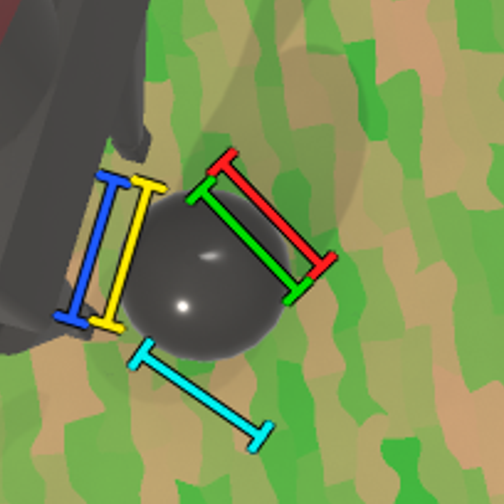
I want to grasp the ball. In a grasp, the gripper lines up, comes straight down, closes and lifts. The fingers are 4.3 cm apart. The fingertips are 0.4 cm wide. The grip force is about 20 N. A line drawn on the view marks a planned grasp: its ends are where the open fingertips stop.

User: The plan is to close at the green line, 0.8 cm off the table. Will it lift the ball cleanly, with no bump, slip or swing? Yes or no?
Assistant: No
